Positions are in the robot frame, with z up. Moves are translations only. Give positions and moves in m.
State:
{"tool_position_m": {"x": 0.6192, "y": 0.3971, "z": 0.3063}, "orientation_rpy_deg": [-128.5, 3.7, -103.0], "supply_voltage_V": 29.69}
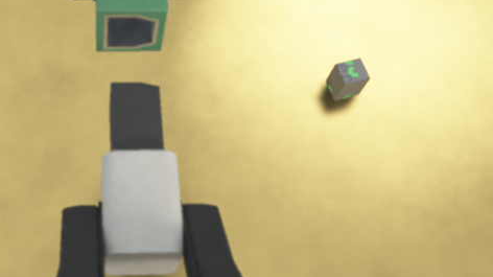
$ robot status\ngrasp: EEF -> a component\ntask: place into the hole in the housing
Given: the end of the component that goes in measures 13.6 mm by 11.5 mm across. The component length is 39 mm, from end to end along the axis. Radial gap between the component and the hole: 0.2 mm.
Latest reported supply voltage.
29.69 V
